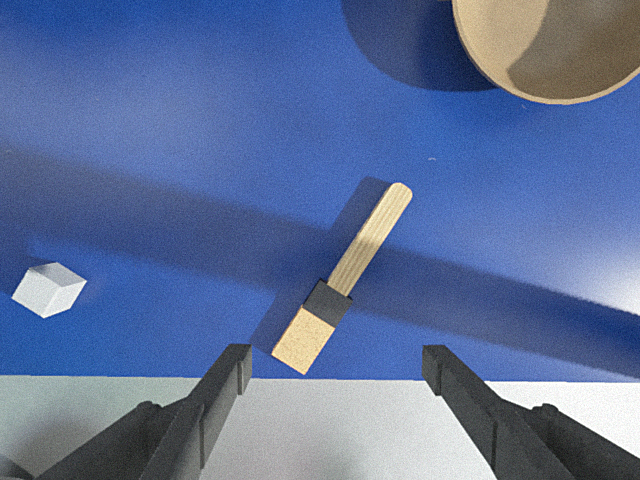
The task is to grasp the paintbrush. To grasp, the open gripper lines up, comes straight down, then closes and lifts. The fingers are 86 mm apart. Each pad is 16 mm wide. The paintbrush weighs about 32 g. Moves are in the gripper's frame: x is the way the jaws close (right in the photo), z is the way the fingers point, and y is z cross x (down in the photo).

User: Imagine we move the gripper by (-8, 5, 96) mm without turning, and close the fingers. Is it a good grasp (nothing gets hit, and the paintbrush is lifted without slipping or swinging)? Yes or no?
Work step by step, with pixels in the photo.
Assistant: Open fingertips: (266, 310) and (372, 311)
Their height above the table: 3 mm
Way in: clear.
The fingers overlap it by 10 mm from their tips.
Width at the pads: 46 mm
Once gripped, the pads press on it about 10° from head-on.
Weight: about 32 g
Center of mass: (338, 285), 27 mm horizontally from the middle of where it's gripped
The pads can hold that.
Answer: Yes

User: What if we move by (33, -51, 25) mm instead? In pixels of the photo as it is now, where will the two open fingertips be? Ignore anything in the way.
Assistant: (318, 253) and (467, 255)

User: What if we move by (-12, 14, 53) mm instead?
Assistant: (251, 343) and (377, 344)
